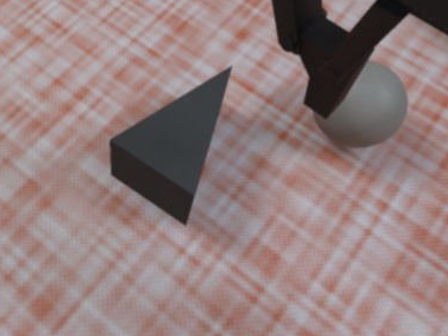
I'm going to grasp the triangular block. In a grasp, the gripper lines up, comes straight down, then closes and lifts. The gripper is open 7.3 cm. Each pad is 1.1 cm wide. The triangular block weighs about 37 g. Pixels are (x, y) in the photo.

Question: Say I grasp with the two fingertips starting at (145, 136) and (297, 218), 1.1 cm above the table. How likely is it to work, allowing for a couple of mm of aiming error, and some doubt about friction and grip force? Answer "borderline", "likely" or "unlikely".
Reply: borderline
